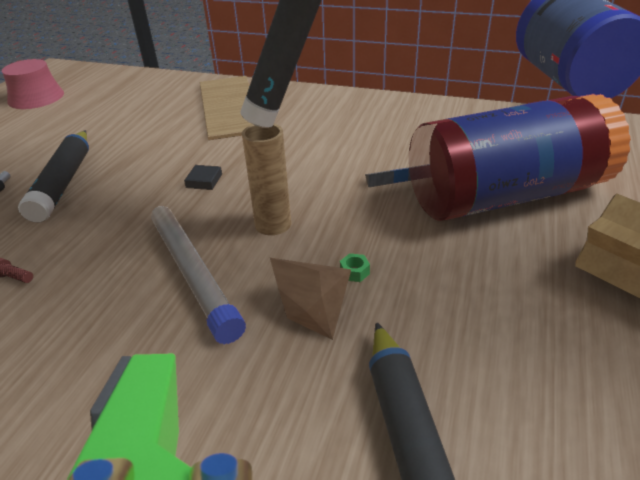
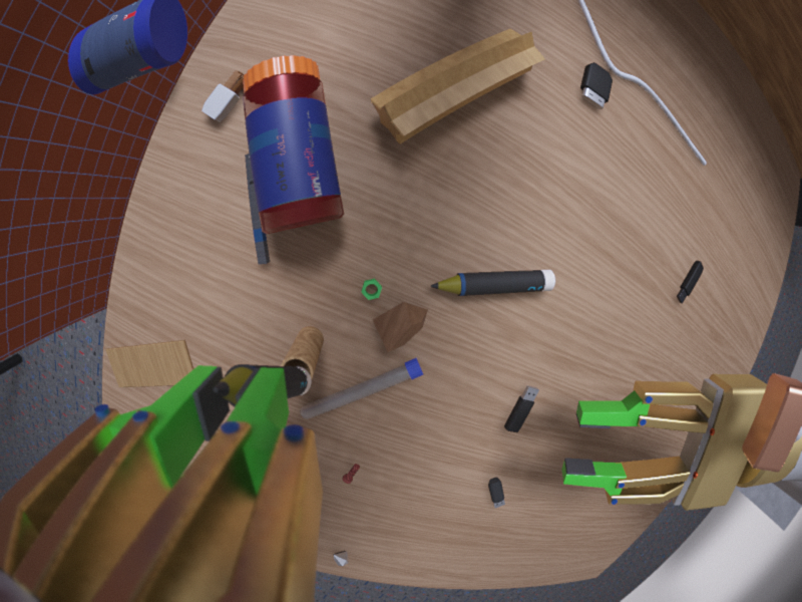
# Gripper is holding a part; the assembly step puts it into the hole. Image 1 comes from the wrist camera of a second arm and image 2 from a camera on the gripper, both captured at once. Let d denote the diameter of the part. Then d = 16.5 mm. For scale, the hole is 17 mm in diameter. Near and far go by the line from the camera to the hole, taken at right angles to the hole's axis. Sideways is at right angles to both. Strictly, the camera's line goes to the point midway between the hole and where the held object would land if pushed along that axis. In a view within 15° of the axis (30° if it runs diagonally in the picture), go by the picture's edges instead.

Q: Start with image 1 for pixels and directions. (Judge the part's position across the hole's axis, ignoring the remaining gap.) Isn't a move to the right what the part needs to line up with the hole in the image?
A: Yes

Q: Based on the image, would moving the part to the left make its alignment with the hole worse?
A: Yes

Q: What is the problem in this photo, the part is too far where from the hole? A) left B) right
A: A

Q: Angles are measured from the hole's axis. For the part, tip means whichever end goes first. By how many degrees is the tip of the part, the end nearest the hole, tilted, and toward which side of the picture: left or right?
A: 26° to the left

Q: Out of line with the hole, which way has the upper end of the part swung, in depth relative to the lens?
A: Away from the lens

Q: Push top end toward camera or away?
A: toward

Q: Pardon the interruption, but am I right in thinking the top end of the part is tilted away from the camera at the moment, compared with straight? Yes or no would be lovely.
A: Yes

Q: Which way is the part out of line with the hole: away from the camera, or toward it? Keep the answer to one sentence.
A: It is out of line toward the camera.
